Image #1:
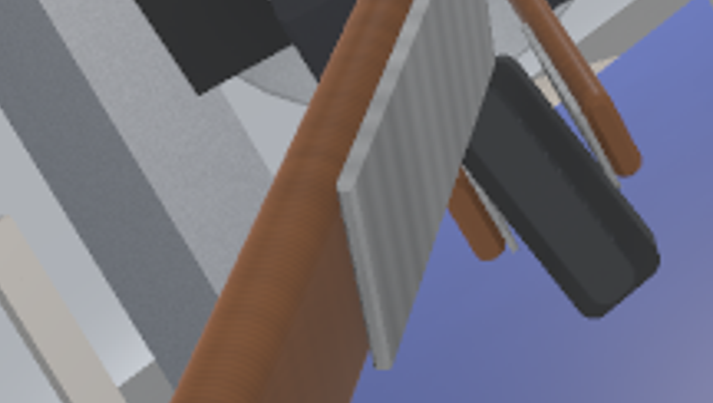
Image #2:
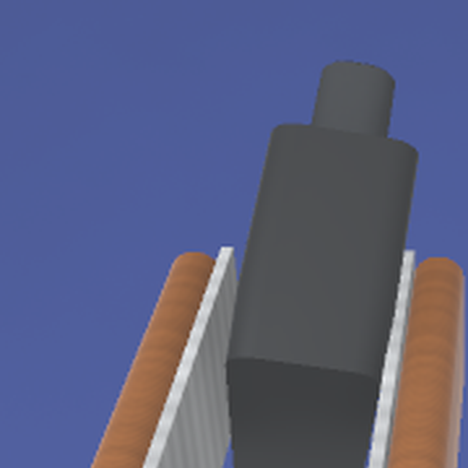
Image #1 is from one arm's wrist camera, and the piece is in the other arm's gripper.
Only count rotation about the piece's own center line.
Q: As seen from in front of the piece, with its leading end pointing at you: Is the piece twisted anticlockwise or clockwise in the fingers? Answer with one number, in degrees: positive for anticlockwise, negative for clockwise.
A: 8.7
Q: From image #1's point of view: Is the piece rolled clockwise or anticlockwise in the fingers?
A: anticlockwise
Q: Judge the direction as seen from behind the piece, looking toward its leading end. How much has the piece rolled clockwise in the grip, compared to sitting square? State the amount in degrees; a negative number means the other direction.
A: 8.7
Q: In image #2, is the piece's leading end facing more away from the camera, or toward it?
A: away
